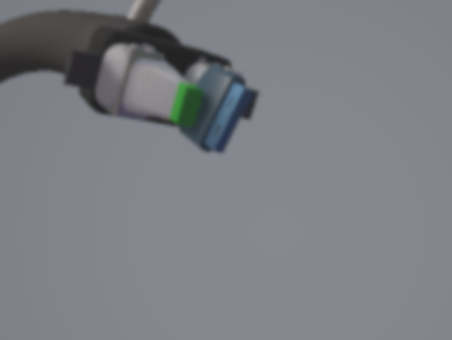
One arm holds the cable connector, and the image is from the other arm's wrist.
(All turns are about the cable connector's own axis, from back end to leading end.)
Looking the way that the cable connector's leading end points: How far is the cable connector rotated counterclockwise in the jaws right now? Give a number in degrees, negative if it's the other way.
10.3
